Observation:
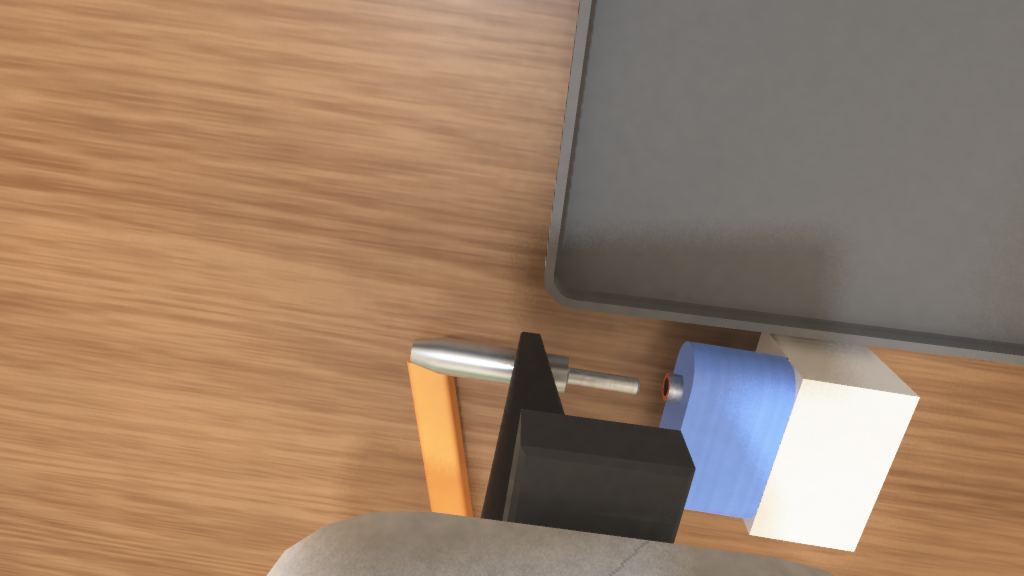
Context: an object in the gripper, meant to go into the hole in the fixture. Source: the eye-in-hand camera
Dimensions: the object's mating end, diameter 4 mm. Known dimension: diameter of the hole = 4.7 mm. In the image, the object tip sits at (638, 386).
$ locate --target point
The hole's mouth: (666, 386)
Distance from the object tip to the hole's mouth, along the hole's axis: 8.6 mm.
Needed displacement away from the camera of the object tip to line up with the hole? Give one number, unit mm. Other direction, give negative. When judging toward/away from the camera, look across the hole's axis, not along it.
8
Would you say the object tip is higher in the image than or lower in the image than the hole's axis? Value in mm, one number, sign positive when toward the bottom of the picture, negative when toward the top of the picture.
1
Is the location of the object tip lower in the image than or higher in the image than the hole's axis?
lower
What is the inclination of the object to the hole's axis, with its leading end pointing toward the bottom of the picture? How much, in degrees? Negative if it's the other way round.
0
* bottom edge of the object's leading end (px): (637, 392)
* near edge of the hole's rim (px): (668, 387)
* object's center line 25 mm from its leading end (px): (537, 370)
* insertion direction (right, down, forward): [0.99, 0.15, -0.02]
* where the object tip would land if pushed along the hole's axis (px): (673, 392)
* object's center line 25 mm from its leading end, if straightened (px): (537, 370)
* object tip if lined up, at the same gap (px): (632, 381)
